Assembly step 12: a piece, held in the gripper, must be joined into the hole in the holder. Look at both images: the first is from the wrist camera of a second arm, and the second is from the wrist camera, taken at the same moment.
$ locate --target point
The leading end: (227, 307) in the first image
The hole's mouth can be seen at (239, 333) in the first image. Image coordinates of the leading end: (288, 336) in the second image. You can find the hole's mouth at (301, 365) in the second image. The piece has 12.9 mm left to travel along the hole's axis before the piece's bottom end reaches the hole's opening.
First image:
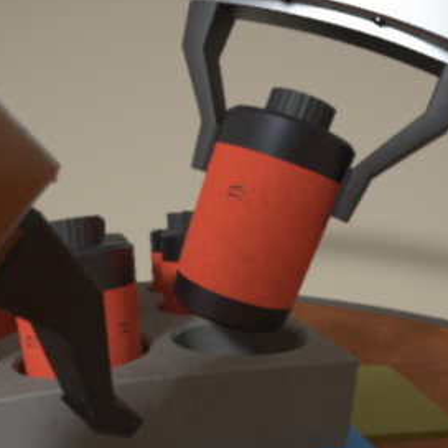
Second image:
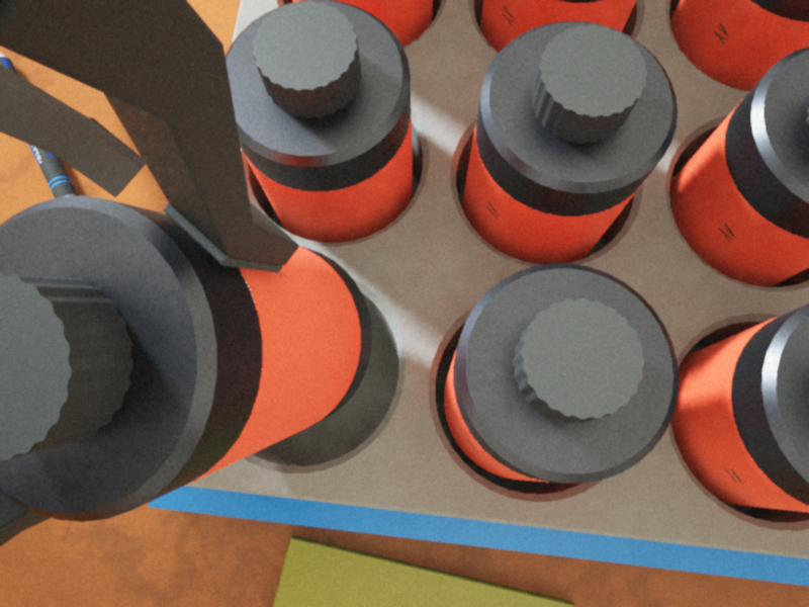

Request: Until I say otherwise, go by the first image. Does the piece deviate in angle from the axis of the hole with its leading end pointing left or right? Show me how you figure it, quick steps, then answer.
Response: Leading end at (227, 307)
50 mm back along its center line: (267, 198)
If it were straight, that would be at (227, 191)
The difference has a component of 39.6 px right
At about 2.54 px/mm, that's 39.6 / 2.54 = 15.6 mm
Its tail end leans asin(15.6 / 50) = 18° that way, so its leading end points left
Final answer: left
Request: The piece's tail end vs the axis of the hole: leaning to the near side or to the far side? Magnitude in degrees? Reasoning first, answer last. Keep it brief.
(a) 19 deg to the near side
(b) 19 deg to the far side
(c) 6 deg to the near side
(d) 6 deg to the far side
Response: If it were straight, the piece would be seen about 78° from end-on
It's seen about 72° from end-on
Its tail end leans 78 - 72 = 6° to the near side, so its leading end points to the far side
Final answer: c
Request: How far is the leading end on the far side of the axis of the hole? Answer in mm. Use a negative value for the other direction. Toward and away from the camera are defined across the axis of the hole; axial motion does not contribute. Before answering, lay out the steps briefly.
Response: The first image: leading end at (227, 307), hole at (239, 333)
The second image: leading end at (288, 336), hole at (301, 365)
Let g be the gap along the axis, d the offset away from the first image's camera, and s the offset to the right in the first image
s ≈ -5.1 mm
In the first image it looks 11.3 mm out along the axis: 0.96 g + 0.27 d = 11.3
In the second image it looks 8.4 mm out along the axis: 0.24 g - 0.91 d - 0.32 s = 8.4
Solving: g = 12.9 mm, d = -4.0 mm
Final answer: -4.0
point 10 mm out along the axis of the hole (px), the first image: (239, 312)
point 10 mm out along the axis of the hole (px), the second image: (295, 360)
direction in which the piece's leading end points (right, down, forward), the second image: [0.23, 0.01, 0.97]
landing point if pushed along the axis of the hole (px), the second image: (296, 345)
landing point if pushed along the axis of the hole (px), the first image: (228, 335)
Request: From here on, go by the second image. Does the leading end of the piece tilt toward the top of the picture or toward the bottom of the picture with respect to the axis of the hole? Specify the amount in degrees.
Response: up, 14 deg
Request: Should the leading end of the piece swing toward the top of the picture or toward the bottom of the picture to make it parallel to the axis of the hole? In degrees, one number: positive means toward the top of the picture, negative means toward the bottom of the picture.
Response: -14
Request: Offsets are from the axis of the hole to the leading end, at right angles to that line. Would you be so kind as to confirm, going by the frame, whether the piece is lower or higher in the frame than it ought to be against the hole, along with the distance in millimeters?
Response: Higher, 6.3 mm
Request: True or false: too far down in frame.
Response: False
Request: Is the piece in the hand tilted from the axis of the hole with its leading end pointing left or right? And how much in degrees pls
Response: right, 13 deg
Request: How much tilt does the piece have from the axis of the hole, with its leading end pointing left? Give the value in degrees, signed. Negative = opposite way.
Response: -13
